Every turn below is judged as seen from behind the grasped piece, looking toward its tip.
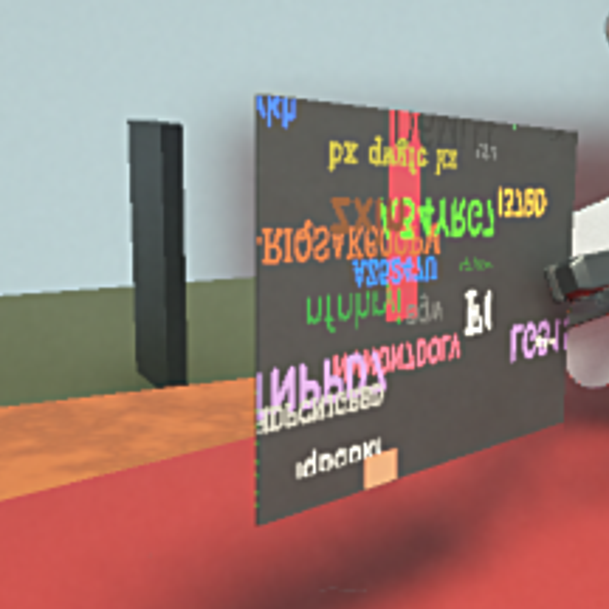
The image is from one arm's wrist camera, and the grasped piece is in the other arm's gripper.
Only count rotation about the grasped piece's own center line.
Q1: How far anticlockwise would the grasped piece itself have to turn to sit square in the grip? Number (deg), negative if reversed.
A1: -22
